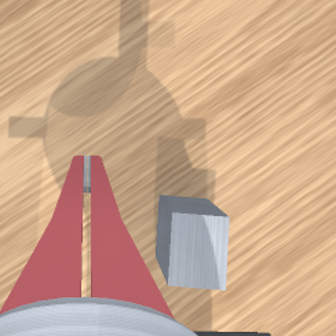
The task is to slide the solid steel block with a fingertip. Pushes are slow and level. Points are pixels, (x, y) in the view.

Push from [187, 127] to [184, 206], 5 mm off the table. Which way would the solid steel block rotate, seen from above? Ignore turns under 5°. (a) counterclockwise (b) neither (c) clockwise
b

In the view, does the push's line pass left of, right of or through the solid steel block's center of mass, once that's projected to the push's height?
Through it

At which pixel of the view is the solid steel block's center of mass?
[189, 238]

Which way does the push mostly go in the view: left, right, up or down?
down
